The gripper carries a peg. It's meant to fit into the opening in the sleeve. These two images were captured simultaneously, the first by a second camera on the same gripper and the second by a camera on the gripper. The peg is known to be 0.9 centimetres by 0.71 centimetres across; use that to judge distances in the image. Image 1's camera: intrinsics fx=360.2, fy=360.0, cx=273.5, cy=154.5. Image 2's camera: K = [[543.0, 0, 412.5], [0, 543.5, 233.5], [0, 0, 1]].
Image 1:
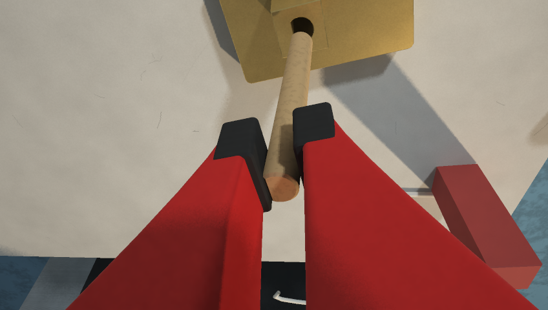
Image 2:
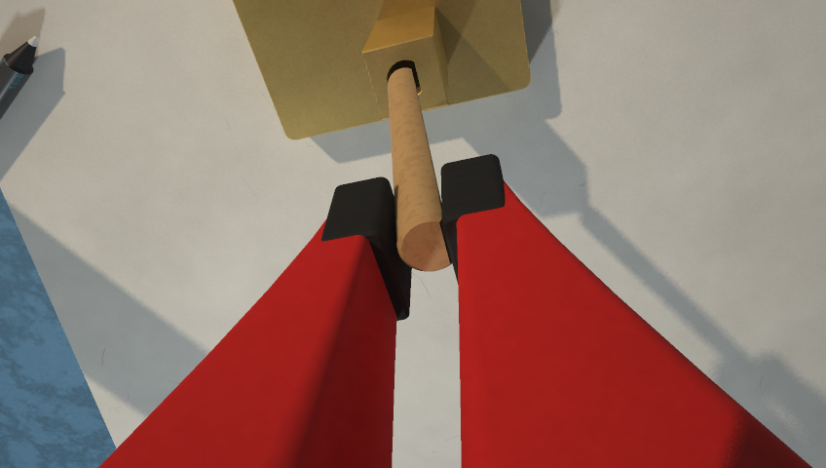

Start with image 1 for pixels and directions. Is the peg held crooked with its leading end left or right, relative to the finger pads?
right
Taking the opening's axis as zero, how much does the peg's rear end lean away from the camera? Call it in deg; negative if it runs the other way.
0.6
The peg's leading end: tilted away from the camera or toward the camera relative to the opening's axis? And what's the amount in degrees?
toward, 0.6°
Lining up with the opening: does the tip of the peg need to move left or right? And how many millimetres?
right, 0.5 mm
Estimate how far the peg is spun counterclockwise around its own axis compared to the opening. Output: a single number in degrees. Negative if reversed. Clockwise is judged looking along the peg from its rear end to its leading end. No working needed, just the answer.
0.0
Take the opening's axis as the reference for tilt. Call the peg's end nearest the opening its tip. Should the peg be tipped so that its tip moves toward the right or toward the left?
Its tip should move toward the left.
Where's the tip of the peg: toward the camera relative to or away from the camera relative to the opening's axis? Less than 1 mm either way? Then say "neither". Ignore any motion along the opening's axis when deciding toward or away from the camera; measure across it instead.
away
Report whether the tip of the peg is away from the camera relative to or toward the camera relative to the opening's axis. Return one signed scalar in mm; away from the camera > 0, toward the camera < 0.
1.3
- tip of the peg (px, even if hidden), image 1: x=300, y=42
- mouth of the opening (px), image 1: x=300, y=30
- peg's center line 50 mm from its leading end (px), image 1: x=289, y=118
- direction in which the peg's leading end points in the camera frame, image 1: [0.12, -0.64, 0.76]
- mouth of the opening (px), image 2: x=406, y=79
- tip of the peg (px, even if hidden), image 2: x=405, y=84
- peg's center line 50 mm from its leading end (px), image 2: x=417, y=165
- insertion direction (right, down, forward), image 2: [0.05, -0.54, 0.84]
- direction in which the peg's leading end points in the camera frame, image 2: [-0.06, -0.52, 0.85]
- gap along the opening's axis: 9.1 mm
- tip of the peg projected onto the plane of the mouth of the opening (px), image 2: x=407, y=74
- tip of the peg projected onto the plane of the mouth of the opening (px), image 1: x=299, y=33
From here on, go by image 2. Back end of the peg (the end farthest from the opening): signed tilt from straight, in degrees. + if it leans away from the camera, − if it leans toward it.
-2.5°
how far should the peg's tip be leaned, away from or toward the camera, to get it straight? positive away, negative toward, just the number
-2.5°
